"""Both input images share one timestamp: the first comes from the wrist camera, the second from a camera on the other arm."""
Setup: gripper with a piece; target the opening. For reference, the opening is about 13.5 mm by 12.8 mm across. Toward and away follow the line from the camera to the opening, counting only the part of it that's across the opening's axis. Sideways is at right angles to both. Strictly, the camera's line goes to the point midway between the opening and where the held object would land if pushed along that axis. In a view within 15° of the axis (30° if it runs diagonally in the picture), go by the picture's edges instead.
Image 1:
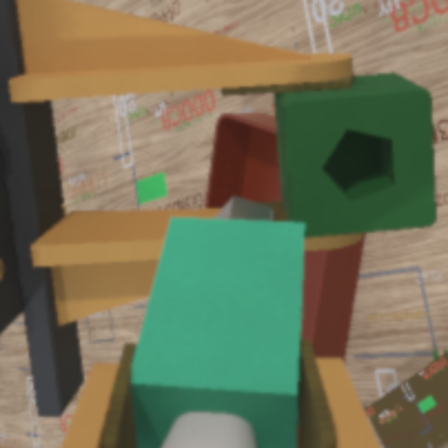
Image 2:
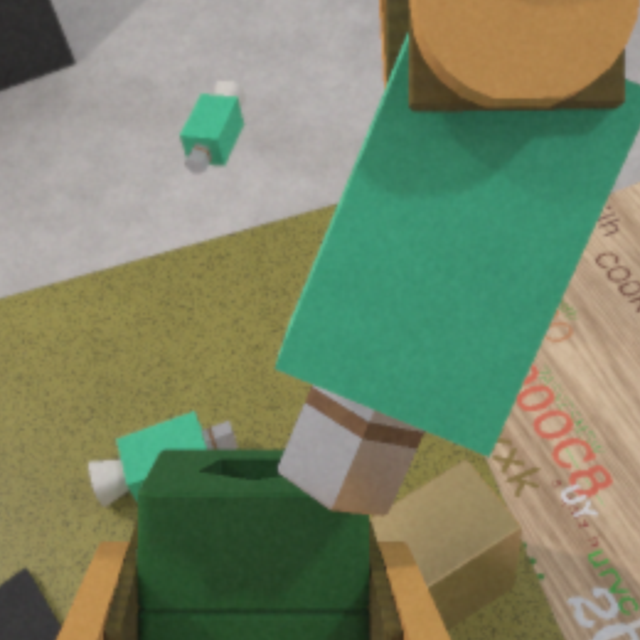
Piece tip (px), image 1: (244, 221)
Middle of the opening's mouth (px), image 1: (361, 165)
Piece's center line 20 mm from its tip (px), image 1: (233, 303)
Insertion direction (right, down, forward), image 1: [-0.02, -0.17, 0.98]
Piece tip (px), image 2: (331, 488)
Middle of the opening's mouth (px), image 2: (253, 467)
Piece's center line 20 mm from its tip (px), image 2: (411, 302)
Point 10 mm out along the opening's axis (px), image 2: (253, 386)
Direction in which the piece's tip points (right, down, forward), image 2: [-0.37, 0.92, 0.15]
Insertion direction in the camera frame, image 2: [0.00, 1.00, -0.01]
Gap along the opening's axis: 2.4 mm
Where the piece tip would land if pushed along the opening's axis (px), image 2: (331, 512)
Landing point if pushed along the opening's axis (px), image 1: (244, 217)

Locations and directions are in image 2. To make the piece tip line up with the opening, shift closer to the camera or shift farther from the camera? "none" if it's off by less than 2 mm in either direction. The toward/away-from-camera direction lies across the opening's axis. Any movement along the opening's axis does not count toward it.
Farther

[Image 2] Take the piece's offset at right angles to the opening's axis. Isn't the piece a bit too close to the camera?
Yes

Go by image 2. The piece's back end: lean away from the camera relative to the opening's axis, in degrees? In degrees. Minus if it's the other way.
-9

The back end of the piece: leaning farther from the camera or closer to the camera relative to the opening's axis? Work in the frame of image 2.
Closer

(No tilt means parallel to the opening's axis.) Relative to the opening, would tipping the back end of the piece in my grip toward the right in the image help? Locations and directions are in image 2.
No

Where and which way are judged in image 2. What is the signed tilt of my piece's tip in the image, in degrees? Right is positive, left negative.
-22°

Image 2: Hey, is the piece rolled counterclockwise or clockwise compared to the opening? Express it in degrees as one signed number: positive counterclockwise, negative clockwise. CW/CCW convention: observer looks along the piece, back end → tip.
-4

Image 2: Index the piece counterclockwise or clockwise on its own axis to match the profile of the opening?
Counterclockwise
